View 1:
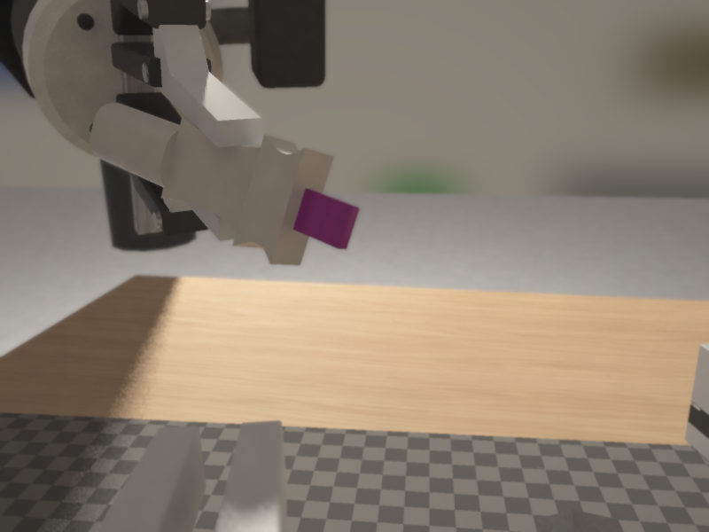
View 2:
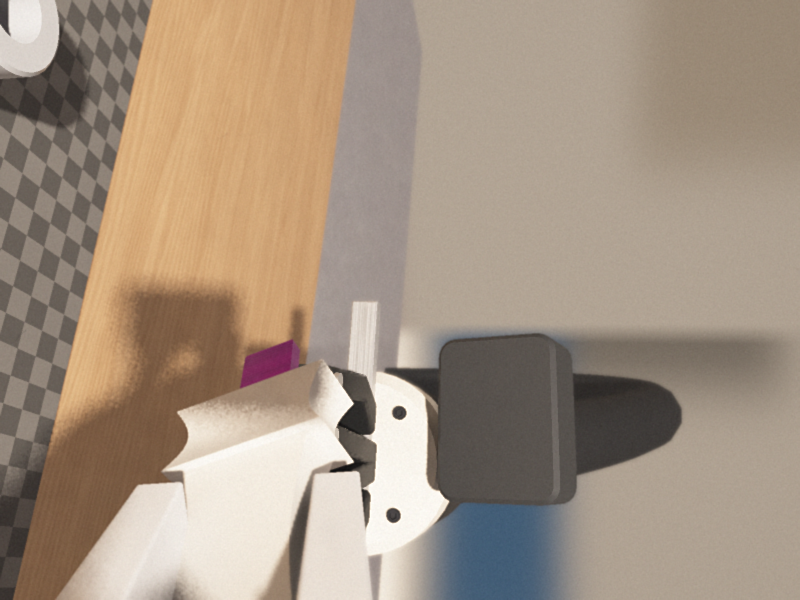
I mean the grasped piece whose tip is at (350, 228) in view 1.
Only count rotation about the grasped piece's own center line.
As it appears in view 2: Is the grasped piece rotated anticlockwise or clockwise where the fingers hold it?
anticlockwise
